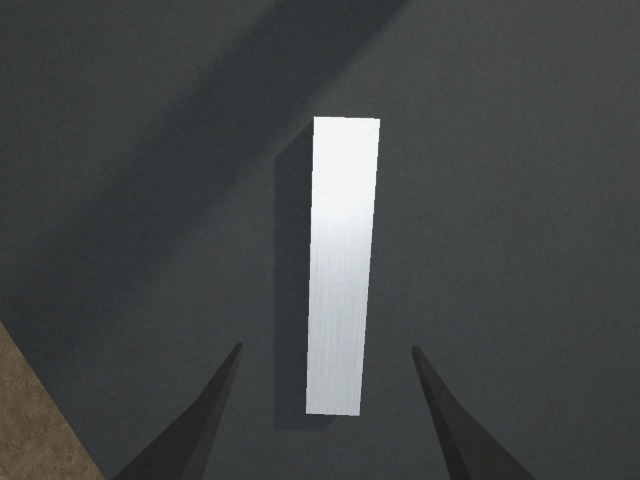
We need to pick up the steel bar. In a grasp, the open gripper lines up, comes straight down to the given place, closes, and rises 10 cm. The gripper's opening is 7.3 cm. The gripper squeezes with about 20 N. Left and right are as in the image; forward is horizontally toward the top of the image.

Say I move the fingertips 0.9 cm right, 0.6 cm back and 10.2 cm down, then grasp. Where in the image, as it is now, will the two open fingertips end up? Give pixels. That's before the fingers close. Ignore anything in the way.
(287, 276) and (396, 277)

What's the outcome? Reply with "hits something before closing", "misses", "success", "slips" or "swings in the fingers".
success

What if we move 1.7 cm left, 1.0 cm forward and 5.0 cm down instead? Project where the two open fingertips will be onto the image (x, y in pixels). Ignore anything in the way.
(229, 283) and (364, 284)

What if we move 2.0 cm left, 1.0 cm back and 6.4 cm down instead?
(231, 305) and (355, 306)

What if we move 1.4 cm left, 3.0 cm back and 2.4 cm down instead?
(228, 376) and (372, 378)

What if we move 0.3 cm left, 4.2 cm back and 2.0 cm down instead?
(248, 401) and (392, 403)

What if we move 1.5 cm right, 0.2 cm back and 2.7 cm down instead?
(283, 322) and (431, 324)

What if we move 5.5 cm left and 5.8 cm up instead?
(22, 445) and (263, 449)

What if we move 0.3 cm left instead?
(235, 347) and (404, 350)

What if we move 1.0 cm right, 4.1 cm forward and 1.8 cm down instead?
(267, 244) and (431, 245)
